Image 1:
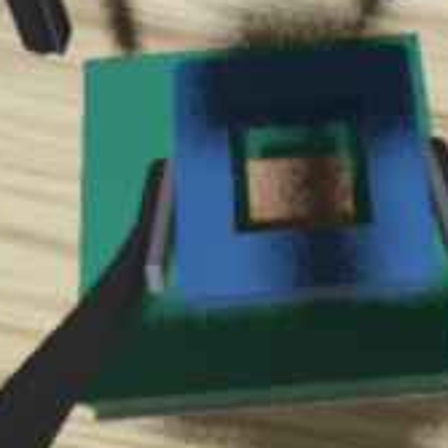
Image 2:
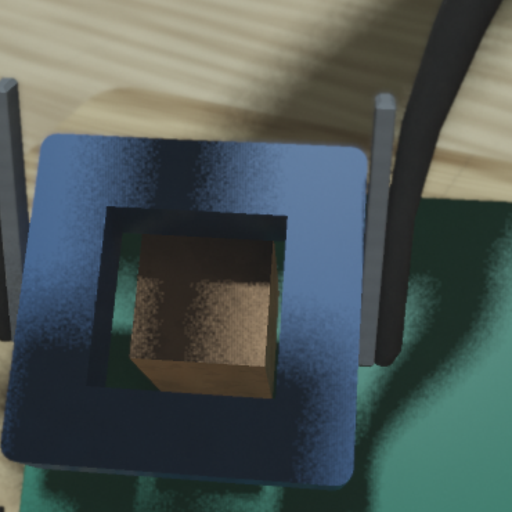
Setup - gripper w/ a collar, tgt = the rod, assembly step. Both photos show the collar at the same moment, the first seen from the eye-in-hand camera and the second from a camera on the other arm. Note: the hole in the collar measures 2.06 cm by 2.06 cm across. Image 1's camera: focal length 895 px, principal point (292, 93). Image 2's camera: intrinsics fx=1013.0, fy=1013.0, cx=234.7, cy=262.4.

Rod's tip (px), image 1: (301, 205)
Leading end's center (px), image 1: (300, 184)
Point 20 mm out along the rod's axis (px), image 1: (297, 164)
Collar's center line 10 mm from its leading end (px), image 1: (298, 163)
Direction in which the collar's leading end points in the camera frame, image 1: [0.03, 0.40, 0.91]
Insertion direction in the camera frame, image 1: [0.03, 0.40, 0.91]
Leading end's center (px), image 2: (198, 319)
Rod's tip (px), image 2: (202, 296)
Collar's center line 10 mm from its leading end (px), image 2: (188, 300)
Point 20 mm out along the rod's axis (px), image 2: (183, 250)
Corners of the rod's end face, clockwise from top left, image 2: (142, 228), (273, 235), (264, 366), (129, 358)
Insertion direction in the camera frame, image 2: [0.07, 0.26, 0.96]
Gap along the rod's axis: 1 mm
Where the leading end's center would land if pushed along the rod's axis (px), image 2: (199, 321)
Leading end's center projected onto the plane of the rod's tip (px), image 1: (300, 186)
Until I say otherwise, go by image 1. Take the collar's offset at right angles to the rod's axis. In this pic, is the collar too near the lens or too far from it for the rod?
Too far
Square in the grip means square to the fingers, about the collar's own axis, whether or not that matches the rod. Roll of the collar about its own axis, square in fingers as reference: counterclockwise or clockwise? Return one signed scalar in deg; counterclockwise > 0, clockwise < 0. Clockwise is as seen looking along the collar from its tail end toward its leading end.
0.0
